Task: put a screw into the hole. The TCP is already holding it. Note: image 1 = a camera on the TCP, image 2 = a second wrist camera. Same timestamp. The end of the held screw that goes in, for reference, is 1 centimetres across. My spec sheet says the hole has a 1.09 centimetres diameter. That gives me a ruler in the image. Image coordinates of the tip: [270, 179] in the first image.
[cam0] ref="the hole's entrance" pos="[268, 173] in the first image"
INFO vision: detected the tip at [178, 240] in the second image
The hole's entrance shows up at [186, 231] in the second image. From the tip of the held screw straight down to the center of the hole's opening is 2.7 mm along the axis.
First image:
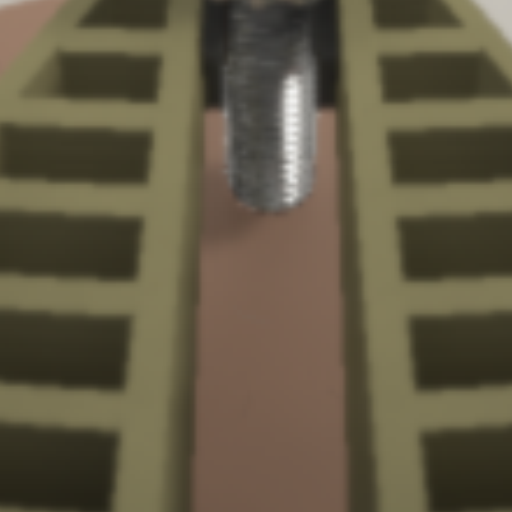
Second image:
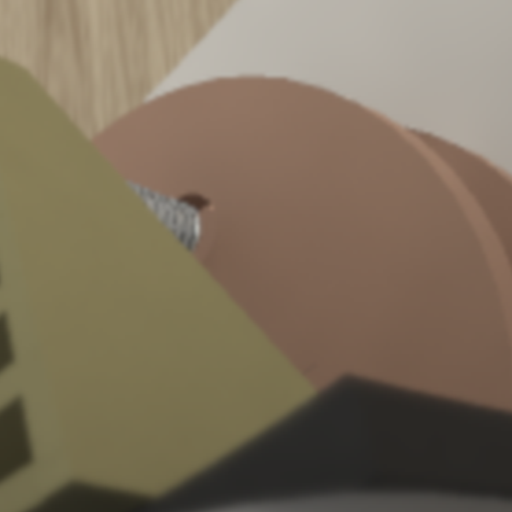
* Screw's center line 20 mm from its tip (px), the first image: [270, 67]
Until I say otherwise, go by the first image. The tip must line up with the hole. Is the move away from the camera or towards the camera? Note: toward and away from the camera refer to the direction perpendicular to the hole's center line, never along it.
Away
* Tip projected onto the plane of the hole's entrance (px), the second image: [191, 242]
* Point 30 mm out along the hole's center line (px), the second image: [15, 188]
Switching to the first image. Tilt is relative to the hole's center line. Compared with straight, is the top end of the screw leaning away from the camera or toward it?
Away
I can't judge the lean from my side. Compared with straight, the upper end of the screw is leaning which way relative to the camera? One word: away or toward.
away
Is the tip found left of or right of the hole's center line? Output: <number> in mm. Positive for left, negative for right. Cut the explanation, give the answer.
-0.3
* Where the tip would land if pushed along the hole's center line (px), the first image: [269, 188]
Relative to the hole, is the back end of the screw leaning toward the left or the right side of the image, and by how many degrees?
Toward the left side, 4 degrees
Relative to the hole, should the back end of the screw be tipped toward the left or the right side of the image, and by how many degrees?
Toward the right side, 4 degrees
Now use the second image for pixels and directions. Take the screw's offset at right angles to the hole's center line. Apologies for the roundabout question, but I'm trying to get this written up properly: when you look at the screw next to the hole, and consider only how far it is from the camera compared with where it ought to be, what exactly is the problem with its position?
It's too close to the camera
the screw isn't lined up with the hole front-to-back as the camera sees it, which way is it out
forward, toward the camera
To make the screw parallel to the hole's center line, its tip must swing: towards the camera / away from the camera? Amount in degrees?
10 deg away
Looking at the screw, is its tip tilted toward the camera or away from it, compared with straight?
toward
